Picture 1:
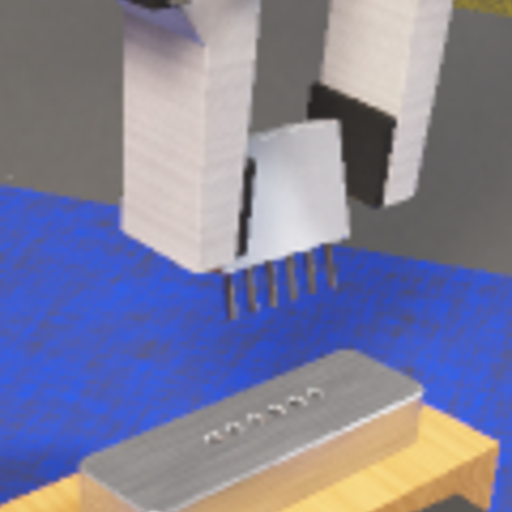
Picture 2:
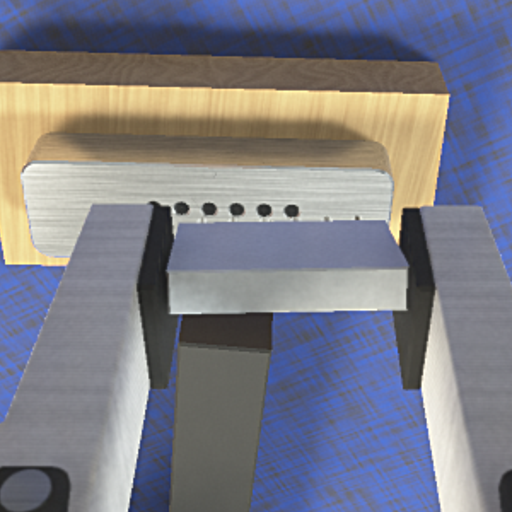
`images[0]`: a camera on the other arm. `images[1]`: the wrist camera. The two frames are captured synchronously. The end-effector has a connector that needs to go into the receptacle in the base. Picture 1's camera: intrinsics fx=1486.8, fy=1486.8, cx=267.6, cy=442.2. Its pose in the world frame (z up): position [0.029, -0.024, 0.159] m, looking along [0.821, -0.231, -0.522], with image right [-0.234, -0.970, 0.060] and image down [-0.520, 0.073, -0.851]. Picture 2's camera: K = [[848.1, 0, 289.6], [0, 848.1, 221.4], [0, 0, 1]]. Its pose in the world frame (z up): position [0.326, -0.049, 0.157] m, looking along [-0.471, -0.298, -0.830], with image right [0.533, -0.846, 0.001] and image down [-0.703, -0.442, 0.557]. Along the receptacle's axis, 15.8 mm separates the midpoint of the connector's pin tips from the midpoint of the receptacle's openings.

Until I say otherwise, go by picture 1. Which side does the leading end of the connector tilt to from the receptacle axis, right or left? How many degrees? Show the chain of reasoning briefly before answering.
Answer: Leading end at [282, 302]
20 mm back along its center line: [270, 190]
If it were straight, that would be at [290, 197]
The difference has a component of 20.6 px left
At about 5.78 px/mm, that's 20.6 / 5.78 = 3.6 mm
Its back end leans asin(3.6 / 20) = 10° that way, so its leading end points right
Answer: right, 10°
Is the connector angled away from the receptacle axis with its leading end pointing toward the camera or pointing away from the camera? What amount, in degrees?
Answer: toward, 13°
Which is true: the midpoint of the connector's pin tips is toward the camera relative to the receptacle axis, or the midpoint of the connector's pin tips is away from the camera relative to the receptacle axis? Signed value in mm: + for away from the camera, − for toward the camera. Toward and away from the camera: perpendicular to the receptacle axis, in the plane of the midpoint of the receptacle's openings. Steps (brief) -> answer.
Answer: Picture 1: leading end at [282, 302], receptacle at [266, 415]
Picture 2: leading end at [280, 222], receptacle at [222, 210]
Let g be the gap along the axis, d the offset away from picture 1's camera, and s the offset to the right in picture 1
s ≈ 1.4 mm
In picture 1 it looks 20.3 mm out along the axis: 0.86 g + 0.51 d = 20.3
In picture 2 it looks 0.9 mm out along the axis: 0.55 g - 0.64 d + 0.53 s = 0.9
Solving: g = 15.7 mm, d = 13.3 mm
Answer: 13.3
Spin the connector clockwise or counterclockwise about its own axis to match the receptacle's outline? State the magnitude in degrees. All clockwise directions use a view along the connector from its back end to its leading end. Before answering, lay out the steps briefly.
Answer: Across its leading end, its midline runs from [228, 320] to [333, 285]
Matched to the receptacle, that would run from [227, 320] to [334, 285]
So it's rolled about 1° counterclockwise
Answer: clockwise, 1°
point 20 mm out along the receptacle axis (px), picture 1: [274, 313]
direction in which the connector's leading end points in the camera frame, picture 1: [0.11, 0.94, 0.31]
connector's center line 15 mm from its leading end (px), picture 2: [284, 253]
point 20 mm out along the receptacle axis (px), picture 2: [214, 276]
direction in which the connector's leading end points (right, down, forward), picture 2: [-0.05, -0.30, 0.95]
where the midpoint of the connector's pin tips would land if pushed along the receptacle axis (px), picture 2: [280, 173]
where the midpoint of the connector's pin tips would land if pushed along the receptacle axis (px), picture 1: [277, 379]
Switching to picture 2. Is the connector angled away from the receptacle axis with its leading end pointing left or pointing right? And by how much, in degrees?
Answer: left, 1°
